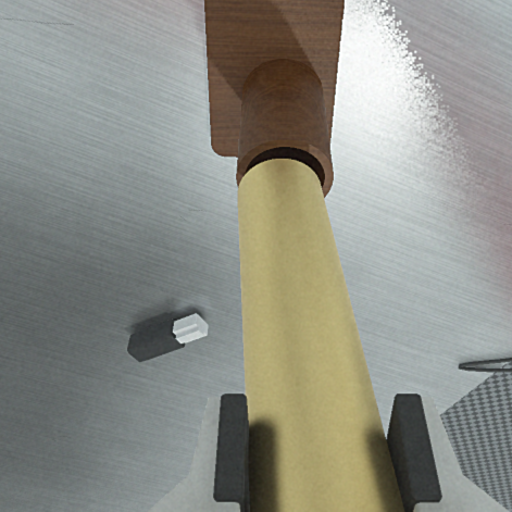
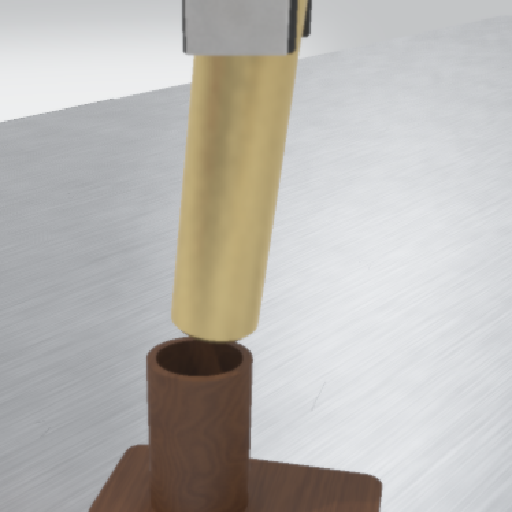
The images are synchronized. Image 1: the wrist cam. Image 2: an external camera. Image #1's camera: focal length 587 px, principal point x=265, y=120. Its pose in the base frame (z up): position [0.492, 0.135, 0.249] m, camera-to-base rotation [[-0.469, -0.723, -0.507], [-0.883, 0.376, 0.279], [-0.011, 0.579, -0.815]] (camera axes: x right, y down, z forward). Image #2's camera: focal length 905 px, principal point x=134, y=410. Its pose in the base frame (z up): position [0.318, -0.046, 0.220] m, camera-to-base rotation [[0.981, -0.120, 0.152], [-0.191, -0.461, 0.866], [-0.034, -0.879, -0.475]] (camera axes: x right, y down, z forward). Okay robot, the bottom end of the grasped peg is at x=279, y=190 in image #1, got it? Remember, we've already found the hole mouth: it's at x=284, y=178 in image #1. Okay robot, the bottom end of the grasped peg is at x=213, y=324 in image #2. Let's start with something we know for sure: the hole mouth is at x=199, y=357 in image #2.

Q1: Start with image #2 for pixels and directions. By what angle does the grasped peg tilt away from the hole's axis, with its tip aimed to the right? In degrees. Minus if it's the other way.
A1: -5

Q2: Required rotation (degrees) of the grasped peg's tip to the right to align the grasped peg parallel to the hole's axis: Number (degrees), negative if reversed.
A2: 5

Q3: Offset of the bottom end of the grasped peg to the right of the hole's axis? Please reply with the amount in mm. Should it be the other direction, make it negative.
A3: 4.2

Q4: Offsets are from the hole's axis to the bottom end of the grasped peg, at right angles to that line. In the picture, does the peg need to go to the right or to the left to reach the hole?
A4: It needs to go to the left.

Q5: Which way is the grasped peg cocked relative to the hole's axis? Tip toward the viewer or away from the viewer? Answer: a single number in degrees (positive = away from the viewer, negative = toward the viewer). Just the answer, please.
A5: 6

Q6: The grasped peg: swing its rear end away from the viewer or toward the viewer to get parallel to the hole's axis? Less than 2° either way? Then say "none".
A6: Away

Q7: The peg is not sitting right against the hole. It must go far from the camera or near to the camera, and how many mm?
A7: Near to the camera, by 1.1 mm.

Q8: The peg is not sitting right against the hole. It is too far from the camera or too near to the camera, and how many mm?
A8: Too far from the camera, by 1.1 mm.
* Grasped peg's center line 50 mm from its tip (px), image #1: x=297, y=317
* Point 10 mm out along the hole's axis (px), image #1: x=285, y=199
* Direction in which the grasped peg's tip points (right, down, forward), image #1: [-0.07, -0.48, 0.87]
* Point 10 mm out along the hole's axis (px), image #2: x=199, y=326
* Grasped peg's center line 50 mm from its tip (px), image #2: x=233, y=156
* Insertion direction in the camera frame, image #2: [0.03, 0.88, 0.48]
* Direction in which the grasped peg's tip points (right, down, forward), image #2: [-0.05, 0.82, 0.57]
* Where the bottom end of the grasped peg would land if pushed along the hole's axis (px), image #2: x=213, y=355
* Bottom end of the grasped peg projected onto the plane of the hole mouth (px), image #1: x=278, y=169
